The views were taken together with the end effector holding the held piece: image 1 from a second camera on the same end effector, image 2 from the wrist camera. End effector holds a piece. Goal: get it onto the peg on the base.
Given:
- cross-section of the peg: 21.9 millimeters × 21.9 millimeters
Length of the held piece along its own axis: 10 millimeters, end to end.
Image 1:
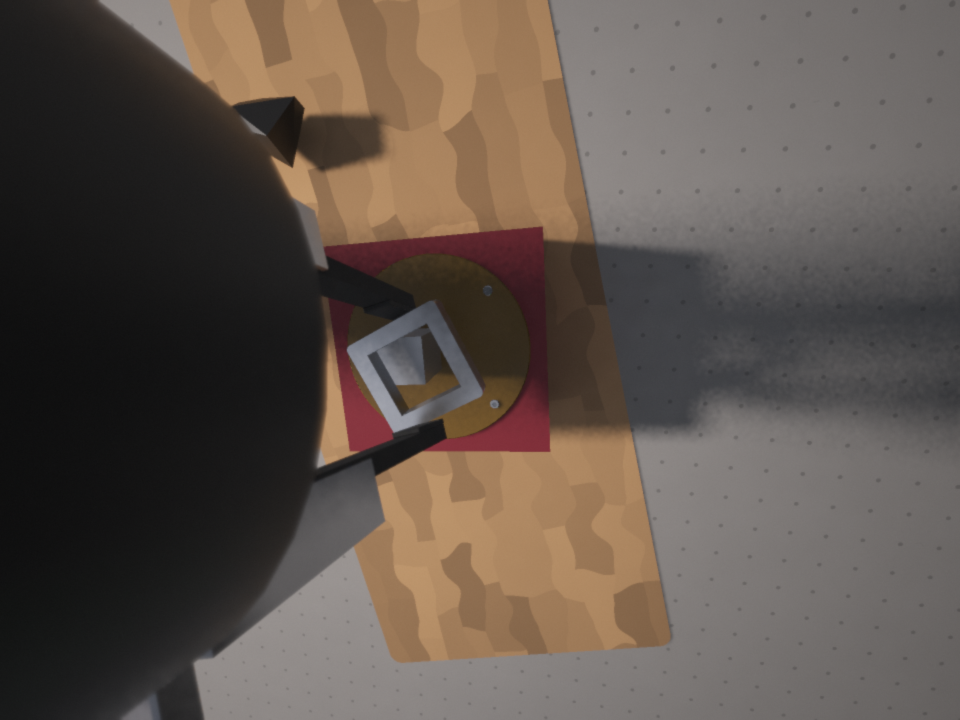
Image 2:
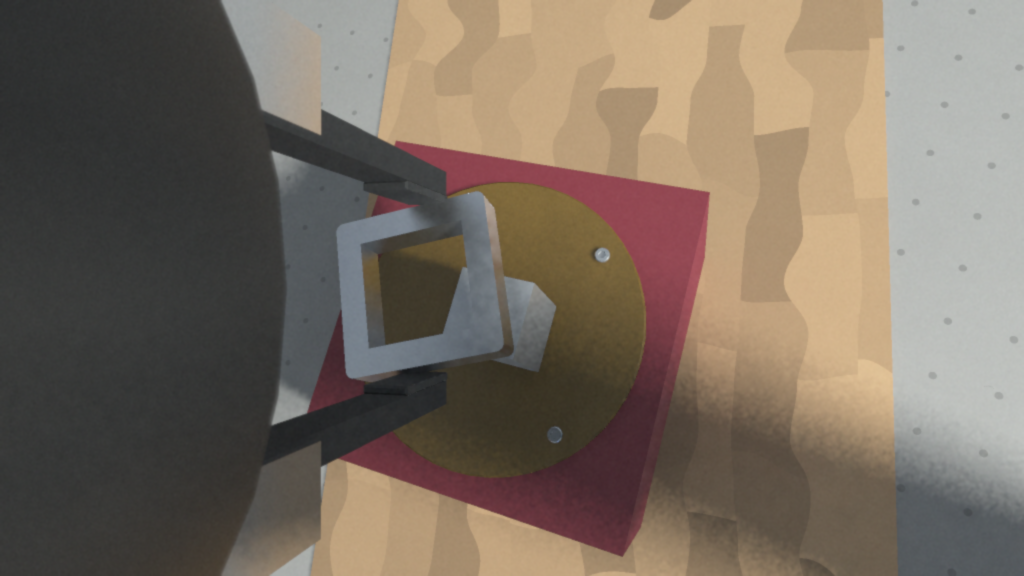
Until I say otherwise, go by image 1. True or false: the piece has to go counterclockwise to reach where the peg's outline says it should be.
False.
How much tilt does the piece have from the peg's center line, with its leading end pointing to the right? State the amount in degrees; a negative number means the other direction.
-0.3
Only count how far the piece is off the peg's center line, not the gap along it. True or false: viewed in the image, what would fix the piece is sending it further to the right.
False
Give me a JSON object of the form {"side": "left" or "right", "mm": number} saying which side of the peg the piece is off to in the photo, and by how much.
{"side": "right", "mm": 13.1}
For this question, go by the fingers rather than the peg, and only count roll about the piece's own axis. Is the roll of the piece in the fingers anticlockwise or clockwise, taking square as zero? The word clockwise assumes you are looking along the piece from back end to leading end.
Anticlockwise
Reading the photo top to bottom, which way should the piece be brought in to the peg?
Toward the bottom
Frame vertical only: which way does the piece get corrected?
Toward the bottom
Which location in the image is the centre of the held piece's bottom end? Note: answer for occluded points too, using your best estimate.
(420, 365)
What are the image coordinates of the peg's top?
(400, 361)
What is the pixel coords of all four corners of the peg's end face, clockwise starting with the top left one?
(374, 338), (421, 336), (425, 384), (380, 385)
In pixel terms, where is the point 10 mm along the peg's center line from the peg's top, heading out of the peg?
(392, 366)
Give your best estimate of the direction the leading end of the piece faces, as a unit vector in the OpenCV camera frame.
[0.16, -0.22, 0.96]
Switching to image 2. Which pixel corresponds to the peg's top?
(487, 312)
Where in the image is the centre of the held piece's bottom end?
(430, 292)
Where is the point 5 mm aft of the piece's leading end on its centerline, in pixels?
(422, 288)
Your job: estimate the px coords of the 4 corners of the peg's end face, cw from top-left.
(462, 267), (534, 283), (513, 359), (440, 340)
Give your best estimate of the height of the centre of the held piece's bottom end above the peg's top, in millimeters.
11.5 mm
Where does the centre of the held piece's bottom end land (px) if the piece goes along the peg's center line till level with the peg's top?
(445, 301)
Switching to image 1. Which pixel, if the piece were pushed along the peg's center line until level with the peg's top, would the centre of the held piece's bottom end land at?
(428, 360)
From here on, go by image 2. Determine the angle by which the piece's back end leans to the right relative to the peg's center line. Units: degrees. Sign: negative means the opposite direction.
-0.3
